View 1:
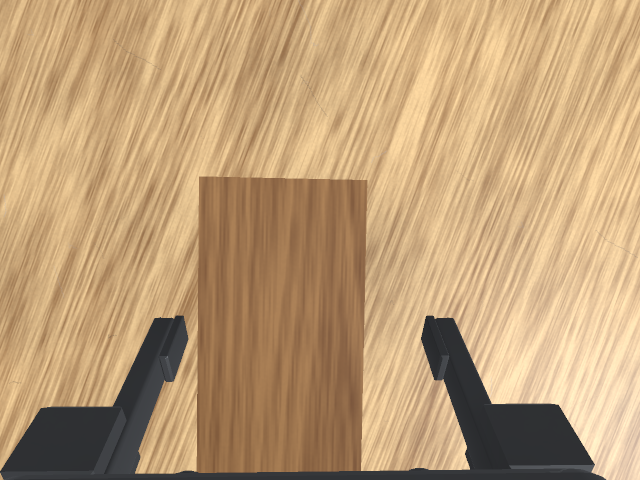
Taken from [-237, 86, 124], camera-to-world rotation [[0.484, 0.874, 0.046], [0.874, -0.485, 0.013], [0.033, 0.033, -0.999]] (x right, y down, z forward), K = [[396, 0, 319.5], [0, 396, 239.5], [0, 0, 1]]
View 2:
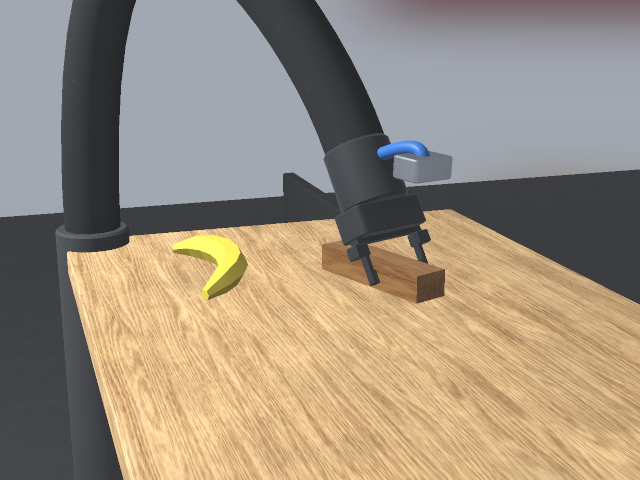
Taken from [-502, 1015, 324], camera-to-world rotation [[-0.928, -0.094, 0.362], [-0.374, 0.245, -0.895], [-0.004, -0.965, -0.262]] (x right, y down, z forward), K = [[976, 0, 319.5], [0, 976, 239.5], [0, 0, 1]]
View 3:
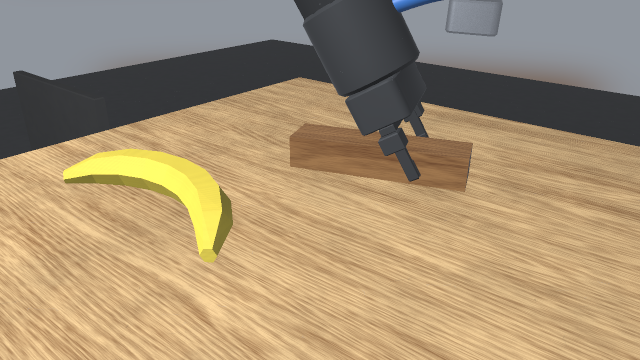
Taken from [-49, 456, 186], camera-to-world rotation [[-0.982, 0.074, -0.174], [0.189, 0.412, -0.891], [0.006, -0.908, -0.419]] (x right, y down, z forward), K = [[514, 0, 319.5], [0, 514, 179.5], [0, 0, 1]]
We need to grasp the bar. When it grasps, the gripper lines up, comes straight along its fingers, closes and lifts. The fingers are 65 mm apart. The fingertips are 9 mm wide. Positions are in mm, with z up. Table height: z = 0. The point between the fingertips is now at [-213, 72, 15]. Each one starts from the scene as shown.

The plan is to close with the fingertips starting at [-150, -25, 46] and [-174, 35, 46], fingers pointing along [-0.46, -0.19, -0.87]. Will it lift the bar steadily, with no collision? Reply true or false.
false

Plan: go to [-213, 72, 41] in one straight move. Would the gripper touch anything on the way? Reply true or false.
false

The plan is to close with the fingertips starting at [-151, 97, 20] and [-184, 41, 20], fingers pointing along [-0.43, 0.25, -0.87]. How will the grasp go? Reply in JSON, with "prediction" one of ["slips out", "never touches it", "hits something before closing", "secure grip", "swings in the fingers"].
{"prediction": "hits something before closing"}

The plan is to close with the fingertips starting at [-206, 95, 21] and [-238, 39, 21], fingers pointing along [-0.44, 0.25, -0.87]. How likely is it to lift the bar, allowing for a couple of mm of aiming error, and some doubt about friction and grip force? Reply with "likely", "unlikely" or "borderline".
likely

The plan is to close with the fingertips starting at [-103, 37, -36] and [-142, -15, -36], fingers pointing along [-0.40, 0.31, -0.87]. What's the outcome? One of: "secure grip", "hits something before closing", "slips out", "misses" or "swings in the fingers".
hits something before closing

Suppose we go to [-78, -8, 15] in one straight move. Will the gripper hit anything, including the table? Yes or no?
No

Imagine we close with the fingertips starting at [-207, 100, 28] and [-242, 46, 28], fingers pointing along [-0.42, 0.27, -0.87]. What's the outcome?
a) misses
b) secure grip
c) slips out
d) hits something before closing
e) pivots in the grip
b

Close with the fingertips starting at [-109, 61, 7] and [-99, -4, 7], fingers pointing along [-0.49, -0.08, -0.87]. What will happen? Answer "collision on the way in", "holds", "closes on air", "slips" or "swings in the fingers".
slips

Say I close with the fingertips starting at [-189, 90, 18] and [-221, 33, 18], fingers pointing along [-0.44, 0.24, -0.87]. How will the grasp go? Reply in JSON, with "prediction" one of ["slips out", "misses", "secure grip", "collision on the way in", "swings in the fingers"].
{"prediction": "secure grip"}

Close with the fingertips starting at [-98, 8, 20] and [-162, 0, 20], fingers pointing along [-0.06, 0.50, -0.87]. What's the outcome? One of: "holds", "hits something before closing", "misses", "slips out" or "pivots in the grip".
slips out

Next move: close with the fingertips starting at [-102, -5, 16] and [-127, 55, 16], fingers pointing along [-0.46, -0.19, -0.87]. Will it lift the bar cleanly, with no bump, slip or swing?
No

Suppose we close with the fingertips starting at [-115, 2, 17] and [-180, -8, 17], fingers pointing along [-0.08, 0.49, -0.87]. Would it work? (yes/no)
no

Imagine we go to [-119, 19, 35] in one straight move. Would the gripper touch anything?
No.
